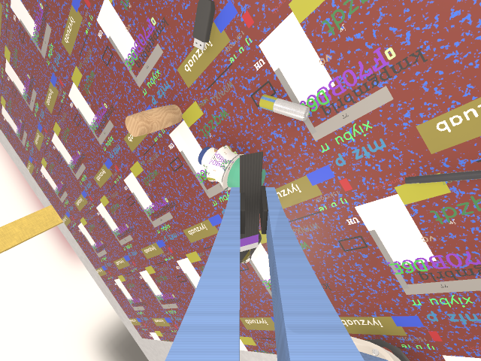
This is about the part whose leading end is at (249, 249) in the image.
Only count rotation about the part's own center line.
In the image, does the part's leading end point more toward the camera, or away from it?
Away
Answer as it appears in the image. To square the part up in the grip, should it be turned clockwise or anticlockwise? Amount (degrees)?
19.5 deg clockwise
